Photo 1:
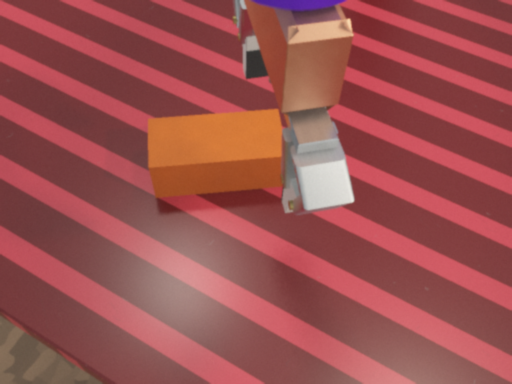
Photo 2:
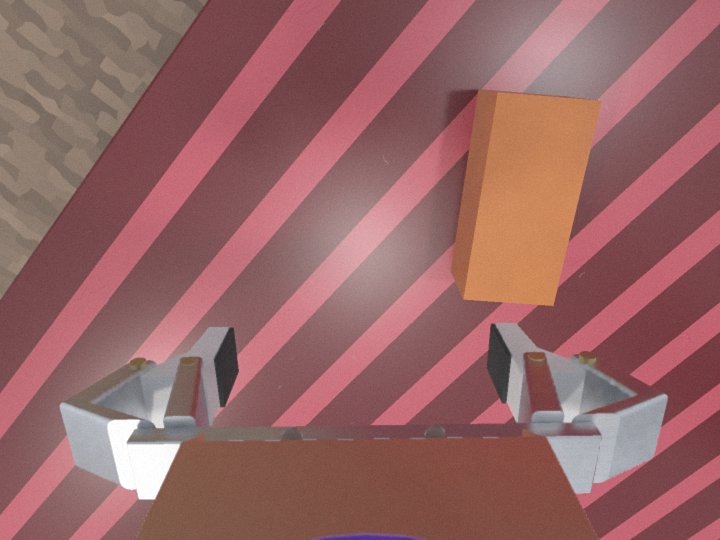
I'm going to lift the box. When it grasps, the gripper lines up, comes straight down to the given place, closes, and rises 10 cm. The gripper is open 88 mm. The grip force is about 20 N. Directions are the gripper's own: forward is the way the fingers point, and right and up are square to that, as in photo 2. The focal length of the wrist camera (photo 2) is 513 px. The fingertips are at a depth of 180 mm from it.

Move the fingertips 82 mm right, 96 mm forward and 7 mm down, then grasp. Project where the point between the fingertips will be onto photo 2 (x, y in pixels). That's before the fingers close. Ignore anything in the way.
[516, 265]

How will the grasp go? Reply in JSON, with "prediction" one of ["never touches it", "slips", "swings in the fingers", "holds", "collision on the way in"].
{"prediction": "never touches it"}
